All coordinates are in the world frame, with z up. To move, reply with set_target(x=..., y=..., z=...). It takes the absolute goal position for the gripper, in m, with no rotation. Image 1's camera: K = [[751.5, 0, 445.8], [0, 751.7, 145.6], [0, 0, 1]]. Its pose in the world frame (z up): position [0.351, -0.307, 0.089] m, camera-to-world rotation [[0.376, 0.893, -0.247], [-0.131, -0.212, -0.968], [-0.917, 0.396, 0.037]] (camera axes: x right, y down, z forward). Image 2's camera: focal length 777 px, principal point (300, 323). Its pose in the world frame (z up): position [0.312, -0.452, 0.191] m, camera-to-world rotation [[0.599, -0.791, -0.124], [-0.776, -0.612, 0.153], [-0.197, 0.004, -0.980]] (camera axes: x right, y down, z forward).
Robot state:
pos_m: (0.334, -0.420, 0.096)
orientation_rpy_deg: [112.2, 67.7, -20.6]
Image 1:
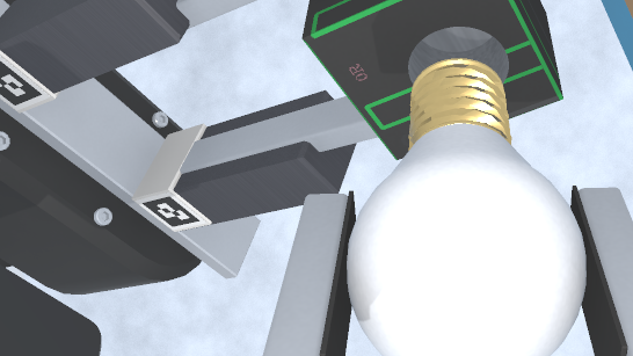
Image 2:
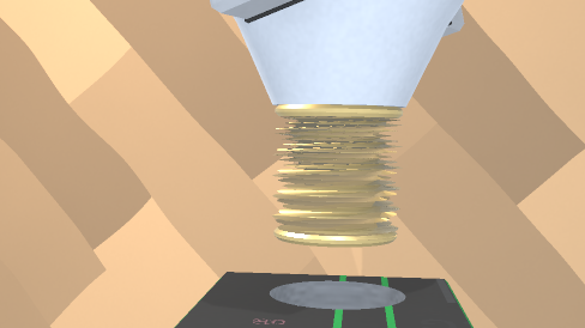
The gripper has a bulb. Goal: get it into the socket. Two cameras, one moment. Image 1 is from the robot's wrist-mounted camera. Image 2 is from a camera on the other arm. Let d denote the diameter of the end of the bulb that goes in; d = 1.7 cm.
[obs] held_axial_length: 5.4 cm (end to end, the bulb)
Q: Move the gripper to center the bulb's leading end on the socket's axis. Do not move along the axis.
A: set_target(x=0.334, y=-0.420, z=0.096)
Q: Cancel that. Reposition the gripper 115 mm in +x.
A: set_target(x=0.449, y=-0.420, z=0.096)
